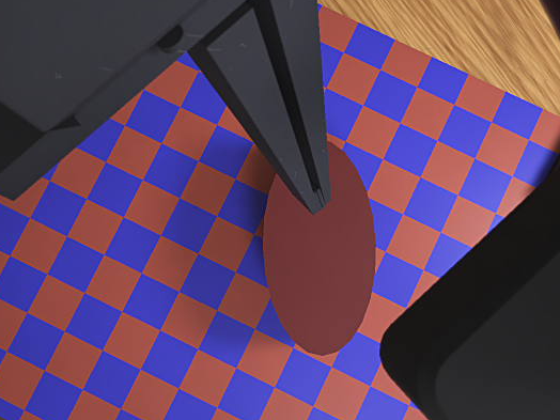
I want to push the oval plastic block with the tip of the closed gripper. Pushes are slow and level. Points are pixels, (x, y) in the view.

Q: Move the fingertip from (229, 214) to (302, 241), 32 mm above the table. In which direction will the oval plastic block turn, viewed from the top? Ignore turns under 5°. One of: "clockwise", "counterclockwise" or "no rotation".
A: no rotation
